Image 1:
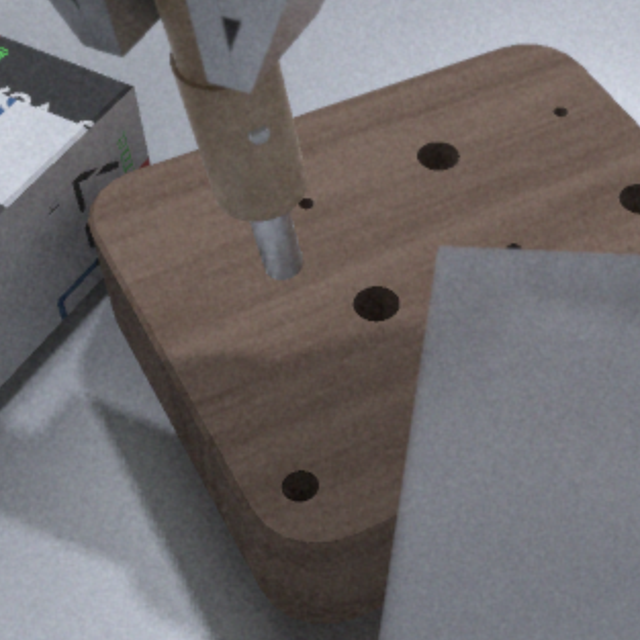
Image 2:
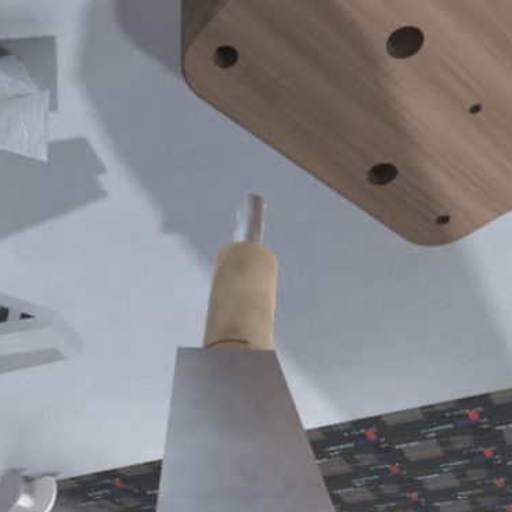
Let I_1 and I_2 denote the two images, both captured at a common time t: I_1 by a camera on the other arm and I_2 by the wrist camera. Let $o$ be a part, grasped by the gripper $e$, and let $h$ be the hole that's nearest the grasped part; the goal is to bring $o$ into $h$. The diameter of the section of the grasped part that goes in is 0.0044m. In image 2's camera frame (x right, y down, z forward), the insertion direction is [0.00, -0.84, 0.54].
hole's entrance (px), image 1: [300, 486]
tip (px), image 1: [284, 265]
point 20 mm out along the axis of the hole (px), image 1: [289, 395]
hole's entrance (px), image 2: [225, 57]
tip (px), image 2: [251, 204]
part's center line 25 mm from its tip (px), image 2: [239, 325]
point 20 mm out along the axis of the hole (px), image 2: [227, 127]
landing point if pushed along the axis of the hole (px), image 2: [243, 53]
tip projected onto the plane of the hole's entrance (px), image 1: [305, 464]

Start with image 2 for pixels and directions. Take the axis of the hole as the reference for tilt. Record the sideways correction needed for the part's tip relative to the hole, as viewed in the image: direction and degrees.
Left, 6°

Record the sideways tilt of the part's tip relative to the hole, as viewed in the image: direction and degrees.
Right, 6°

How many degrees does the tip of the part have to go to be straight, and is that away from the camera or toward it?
4°, toward the camera

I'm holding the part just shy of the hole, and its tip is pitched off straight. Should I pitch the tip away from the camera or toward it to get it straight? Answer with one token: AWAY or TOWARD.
TOWARD
